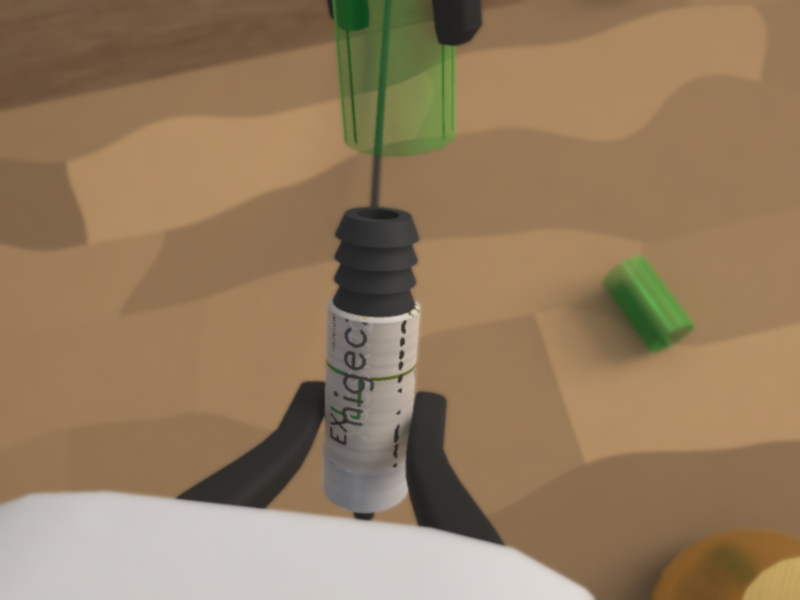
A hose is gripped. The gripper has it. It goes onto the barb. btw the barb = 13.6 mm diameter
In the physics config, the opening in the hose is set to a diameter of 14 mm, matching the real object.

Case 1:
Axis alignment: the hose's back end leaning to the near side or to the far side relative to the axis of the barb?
Near side

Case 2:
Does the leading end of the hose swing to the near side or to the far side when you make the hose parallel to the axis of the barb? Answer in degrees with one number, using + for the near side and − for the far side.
+11.4

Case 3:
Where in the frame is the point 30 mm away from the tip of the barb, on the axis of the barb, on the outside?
(388,8)

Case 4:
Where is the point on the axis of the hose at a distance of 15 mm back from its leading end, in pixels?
(395,37)

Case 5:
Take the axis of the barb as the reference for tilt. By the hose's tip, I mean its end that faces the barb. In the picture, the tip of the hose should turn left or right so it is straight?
left

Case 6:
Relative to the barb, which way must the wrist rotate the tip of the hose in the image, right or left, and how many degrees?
Left, 5.6 degrees

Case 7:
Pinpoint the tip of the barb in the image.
(378,214)

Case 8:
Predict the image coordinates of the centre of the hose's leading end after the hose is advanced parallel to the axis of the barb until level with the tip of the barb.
(395,211)

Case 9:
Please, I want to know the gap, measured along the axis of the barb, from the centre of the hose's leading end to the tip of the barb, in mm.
12 mm

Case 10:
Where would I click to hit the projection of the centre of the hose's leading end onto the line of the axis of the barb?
(381,139)

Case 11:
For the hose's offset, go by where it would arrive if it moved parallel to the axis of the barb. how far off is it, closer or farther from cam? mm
farther, 3 mm

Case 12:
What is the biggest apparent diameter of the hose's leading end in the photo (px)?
110 px

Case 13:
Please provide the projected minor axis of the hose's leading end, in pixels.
36 px

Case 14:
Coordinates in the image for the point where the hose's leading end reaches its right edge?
(454,136)

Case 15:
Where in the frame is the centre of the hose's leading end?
(399,138)

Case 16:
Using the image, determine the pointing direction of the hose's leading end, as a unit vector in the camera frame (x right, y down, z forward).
[0.04, 0.85, 0.52]
